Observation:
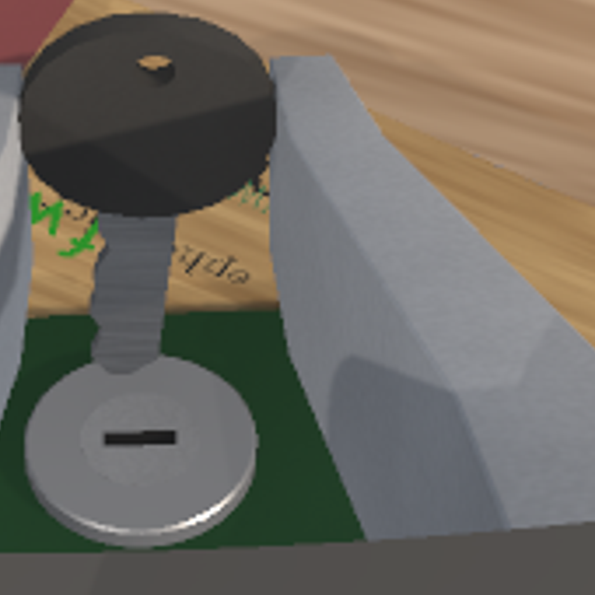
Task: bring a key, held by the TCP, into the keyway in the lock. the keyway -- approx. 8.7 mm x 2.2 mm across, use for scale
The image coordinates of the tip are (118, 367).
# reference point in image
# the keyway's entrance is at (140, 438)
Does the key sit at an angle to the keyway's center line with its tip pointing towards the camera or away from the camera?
Away
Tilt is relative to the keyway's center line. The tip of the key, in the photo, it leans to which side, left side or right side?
left
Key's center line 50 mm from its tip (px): (156, 39)
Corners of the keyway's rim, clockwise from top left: (103, 432), (176, 430), (176, 444), (103, 446)
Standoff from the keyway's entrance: 13.5 mm
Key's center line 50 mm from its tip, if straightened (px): (100, 28)
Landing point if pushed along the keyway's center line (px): (122, 438)
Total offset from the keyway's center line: 2.1 mm
